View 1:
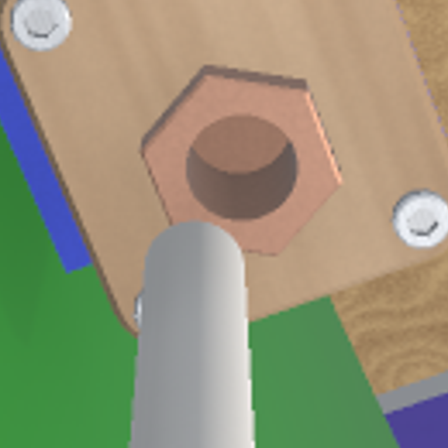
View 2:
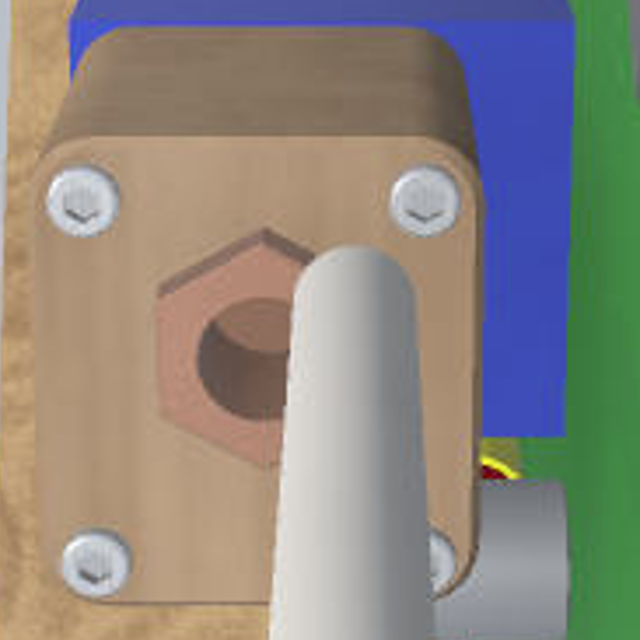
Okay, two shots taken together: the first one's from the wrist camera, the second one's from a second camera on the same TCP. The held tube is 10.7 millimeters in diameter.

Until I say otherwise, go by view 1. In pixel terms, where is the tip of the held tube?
(194, 267)

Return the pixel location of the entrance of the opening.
(241, 168)

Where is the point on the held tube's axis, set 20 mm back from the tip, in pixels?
(193, 340)

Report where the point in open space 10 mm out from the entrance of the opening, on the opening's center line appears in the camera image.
(243, 198)

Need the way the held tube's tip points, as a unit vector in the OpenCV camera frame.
[-0.02, -0.30, 0.95]

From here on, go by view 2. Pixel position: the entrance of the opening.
(263, 360)

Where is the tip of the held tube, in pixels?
(354, 303)

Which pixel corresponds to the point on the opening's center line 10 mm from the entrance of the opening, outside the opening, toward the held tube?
(259, 404)

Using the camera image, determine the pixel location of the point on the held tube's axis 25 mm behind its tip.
(353, 418)

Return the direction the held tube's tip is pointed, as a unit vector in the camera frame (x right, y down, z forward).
[-0.02, -0.30, 0.95]

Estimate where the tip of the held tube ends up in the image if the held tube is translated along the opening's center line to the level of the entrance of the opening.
(354, 284)

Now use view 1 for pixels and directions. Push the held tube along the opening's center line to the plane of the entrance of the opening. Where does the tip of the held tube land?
(194, 252)

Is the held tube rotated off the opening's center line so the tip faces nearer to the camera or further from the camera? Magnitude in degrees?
0°

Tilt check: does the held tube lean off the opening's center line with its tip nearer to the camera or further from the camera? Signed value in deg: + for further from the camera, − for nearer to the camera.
0

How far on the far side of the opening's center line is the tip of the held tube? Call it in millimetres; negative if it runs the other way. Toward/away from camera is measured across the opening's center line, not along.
9.6

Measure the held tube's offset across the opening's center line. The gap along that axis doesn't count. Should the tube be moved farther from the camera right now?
No

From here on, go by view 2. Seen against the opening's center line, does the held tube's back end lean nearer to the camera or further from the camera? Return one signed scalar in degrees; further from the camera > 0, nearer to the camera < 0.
0
